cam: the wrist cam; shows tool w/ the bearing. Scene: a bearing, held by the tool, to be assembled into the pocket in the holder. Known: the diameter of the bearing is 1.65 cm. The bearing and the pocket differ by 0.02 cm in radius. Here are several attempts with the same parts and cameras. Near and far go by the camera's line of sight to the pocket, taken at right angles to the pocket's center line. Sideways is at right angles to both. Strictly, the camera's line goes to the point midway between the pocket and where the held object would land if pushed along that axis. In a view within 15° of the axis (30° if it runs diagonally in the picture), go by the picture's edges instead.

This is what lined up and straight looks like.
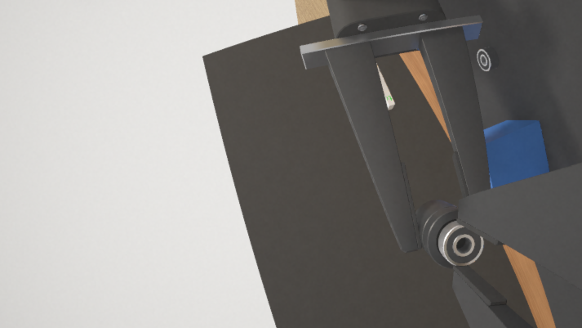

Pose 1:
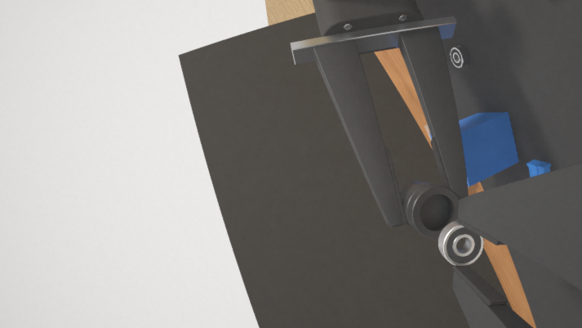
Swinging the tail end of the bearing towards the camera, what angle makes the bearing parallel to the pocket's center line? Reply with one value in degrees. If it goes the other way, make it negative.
-4
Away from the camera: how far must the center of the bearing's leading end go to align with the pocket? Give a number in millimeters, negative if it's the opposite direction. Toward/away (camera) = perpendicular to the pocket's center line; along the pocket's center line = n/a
-4.1
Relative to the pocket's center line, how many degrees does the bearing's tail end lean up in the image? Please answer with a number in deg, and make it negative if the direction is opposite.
-2
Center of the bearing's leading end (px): (458, 241)
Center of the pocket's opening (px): (437, 212)

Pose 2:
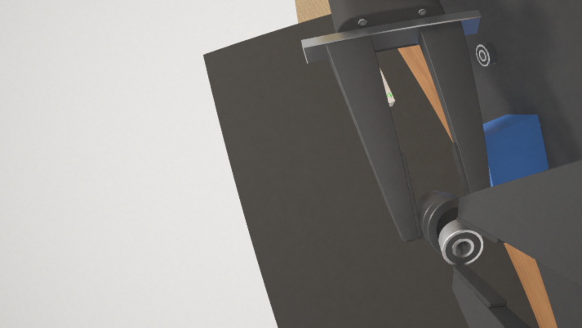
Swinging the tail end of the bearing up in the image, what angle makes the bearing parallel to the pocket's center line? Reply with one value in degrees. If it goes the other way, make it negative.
20
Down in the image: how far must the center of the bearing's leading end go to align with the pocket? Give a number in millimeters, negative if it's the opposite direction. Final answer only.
-2.6
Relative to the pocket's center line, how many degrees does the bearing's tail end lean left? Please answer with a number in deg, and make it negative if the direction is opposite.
3
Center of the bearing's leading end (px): (459, 237)
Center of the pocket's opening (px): (456, 228)

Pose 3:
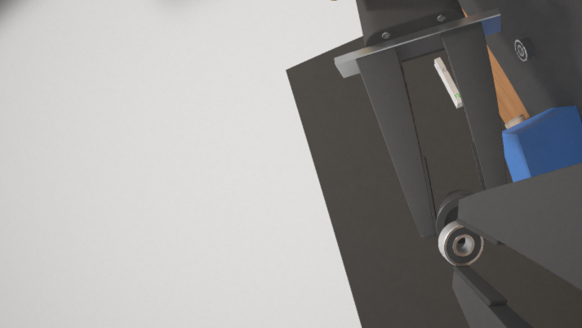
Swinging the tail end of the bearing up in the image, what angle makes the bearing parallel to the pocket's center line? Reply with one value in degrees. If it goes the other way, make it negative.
0
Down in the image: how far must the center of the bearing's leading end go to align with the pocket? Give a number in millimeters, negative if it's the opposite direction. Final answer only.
-4.4
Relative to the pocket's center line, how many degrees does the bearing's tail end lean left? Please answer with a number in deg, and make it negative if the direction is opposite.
-15
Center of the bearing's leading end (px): (458, 241)
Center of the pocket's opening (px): (463, 224)

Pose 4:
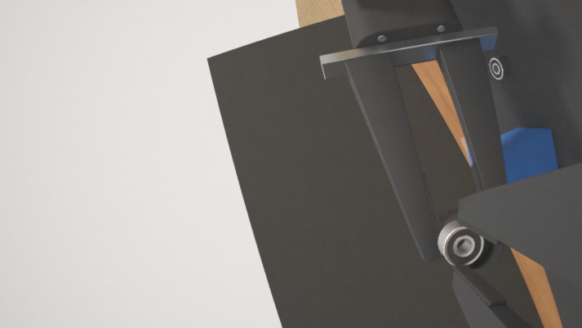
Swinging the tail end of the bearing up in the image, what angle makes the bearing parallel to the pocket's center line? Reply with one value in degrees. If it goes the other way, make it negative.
7
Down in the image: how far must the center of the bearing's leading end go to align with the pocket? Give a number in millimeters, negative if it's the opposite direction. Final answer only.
5.8
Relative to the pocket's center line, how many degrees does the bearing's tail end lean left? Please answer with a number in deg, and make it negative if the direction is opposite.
-3
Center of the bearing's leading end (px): (457, 239)
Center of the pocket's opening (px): (477, 249)

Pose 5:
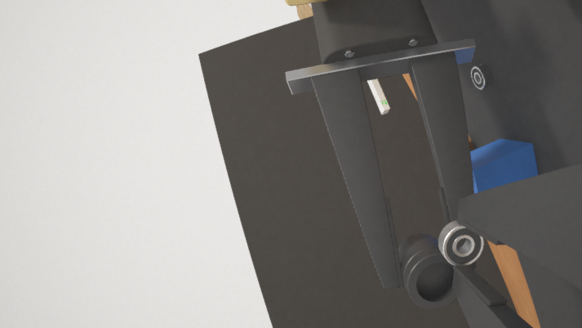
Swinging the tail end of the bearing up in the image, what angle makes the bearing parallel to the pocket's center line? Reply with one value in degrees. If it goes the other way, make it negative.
2
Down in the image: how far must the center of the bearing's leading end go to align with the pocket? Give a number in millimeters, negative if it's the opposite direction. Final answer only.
17.5
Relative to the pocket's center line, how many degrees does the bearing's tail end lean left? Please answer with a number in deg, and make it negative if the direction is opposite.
0
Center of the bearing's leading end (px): (458, 240)
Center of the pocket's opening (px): (436, 282)

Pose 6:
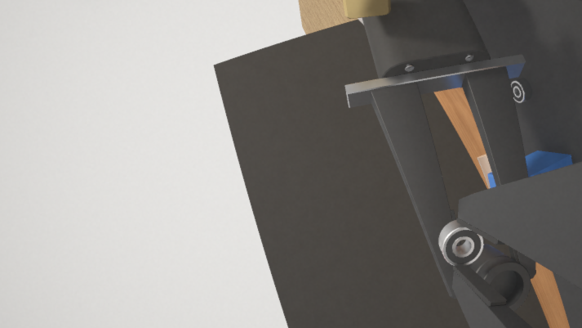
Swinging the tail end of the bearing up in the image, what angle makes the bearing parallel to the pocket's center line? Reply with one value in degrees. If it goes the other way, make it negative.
11
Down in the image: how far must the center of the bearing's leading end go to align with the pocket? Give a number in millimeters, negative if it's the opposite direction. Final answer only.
23.5
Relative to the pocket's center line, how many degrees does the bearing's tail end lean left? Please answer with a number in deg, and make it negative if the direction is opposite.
2
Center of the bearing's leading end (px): (458, 238)
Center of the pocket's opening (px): (506, 289)

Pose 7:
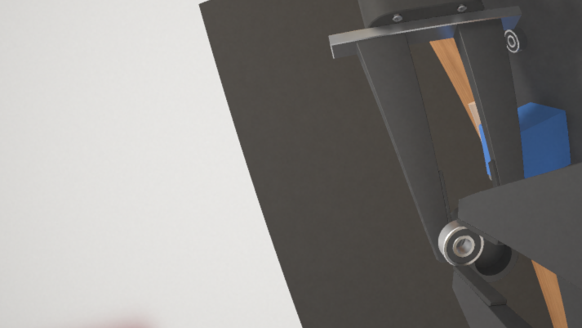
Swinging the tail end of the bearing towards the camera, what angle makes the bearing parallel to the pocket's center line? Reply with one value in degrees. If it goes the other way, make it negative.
-2
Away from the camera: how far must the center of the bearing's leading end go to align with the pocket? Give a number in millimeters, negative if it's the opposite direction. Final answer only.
18.5
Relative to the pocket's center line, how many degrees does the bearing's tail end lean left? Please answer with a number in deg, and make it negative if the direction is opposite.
-2
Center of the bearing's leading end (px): (458, 239)
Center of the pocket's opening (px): (493, 257)
